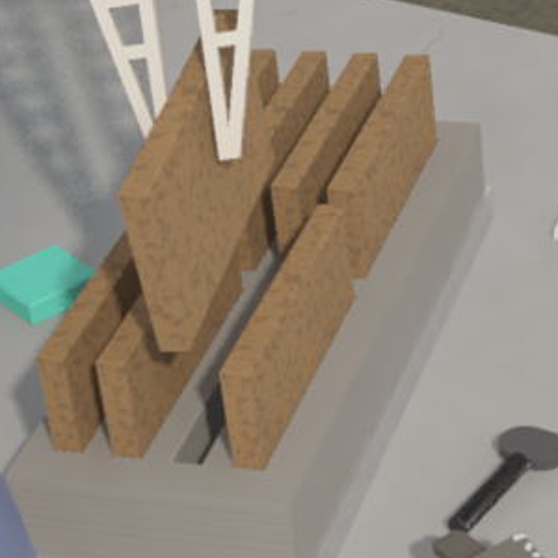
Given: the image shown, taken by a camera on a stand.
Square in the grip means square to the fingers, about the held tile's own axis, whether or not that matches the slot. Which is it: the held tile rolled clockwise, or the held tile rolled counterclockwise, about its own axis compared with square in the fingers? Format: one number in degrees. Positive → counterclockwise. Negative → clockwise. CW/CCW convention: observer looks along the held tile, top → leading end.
-17

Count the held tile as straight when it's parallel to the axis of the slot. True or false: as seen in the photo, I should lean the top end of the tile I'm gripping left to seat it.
False

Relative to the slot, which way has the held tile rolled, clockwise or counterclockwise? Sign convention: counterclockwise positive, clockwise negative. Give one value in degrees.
2

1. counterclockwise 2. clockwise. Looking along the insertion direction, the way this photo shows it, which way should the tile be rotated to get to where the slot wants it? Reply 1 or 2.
2

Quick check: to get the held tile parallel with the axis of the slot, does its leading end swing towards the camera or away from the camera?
Towards

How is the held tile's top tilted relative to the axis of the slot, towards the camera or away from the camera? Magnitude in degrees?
Towards, 5 degrees

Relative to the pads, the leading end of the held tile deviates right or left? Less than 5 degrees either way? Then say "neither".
neither

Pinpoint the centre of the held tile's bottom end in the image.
[220, 251]

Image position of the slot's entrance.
[238, 370]

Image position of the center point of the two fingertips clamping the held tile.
[199, 162]

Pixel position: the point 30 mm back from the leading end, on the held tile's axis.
[190, 132]

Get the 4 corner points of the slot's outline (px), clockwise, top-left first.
[272, 288], [299, 289], [201, 463], [171, 460]

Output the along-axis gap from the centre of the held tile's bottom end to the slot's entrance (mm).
30 mm

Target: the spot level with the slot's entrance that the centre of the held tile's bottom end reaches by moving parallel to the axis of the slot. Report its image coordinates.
[238, 370]

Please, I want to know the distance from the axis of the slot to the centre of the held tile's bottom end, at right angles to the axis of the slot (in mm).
0 mm
